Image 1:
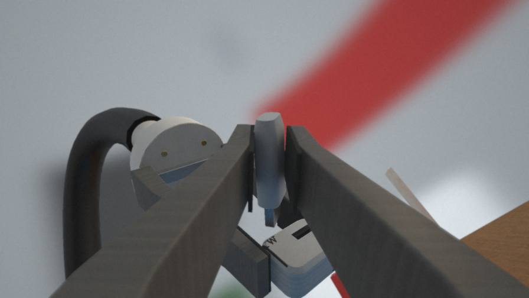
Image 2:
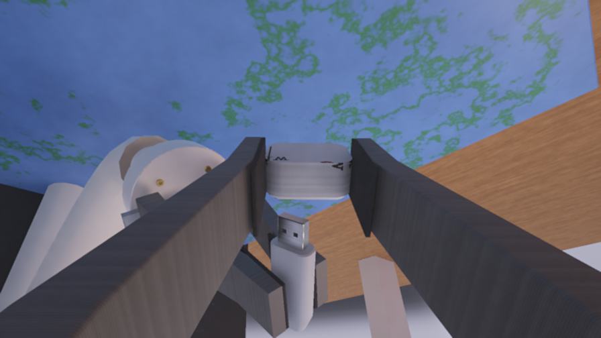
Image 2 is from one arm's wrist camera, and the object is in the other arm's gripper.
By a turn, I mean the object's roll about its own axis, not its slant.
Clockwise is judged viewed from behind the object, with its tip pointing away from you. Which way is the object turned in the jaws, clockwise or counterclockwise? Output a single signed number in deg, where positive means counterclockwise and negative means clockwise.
-19

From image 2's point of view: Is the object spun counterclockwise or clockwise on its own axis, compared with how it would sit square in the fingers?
counterclockwise
